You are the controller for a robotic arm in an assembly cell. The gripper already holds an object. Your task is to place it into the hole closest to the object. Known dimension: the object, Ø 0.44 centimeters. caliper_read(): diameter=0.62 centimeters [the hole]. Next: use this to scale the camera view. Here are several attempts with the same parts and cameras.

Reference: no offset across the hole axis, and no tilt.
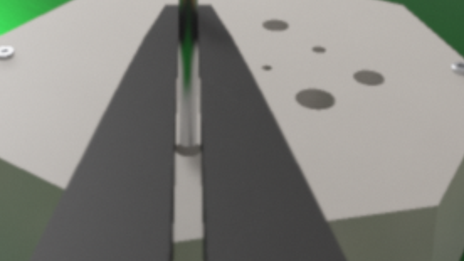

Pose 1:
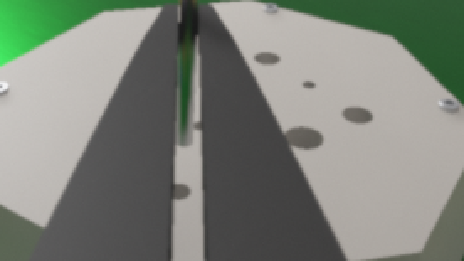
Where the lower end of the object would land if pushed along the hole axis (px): (183, 193)

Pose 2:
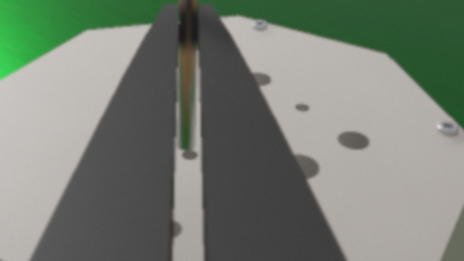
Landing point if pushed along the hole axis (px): (186, 207)

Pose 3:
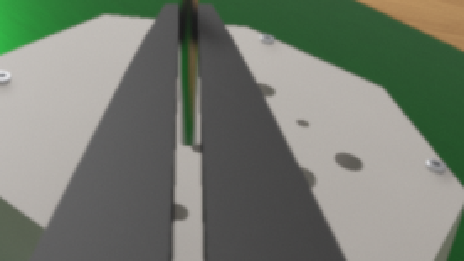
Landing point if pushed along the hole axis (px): (172, 214)

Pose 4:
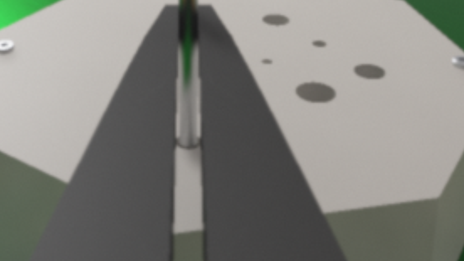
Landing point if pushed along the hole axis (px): (188, 141)

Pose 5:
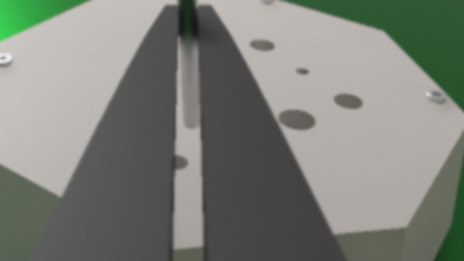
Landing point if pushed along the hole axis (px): (189, 162)

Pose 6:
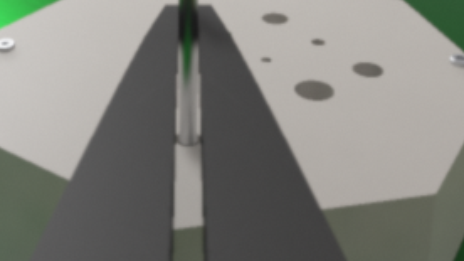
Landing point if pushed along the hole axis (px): (188, 140)

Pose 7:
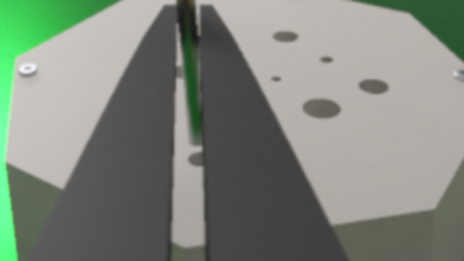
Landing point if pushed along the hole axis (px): (199, 182)
